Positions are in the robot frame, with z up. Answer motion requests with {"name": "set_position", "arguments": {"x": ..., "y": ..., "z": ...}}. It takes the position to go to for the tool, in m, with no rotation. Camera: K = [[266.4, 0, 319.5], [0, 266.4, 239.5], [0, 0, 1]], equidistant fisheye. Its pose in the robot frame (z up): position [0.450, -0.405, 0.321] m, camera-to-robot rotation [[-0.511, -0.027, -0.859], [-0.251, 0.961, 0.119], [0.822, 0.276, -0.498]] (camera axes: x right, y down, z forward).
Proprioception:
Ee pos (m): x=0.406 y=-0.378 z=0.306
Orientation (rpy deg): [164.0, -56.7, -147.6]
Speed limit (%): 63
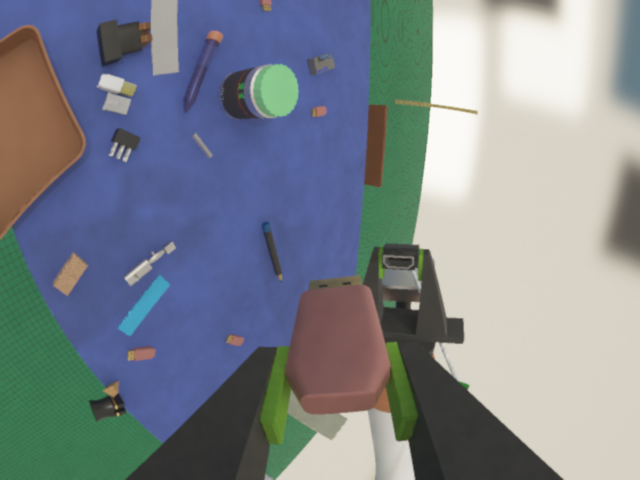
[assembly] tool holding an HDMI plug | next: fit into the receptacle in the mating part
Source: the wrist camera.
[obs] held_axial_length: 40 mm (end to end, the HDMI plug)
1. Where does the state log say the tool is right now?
x=0.406 y=-0.378 z=0.306

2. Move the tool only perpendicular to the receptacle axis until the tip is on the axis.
{"name": "set_position", "arguments": {"x": 0.403, "y": -0.372, "z": 0.318}}

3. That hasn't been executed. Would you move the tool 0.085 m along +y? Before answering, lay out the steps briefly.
Now at x=0.406 y=-0.378 z=0.306
Move by x=0.000 y=0.085 z=0.000
x: 0.406 + 0.000 = 0.406
y: -0.378 + 0.085 = -0.293
z: 0.306 + 0.000 = 0.306
Answer: {"name": "set_position", "arguments": {"x": 0.406, "y": -0.293, "z": 0.306}}
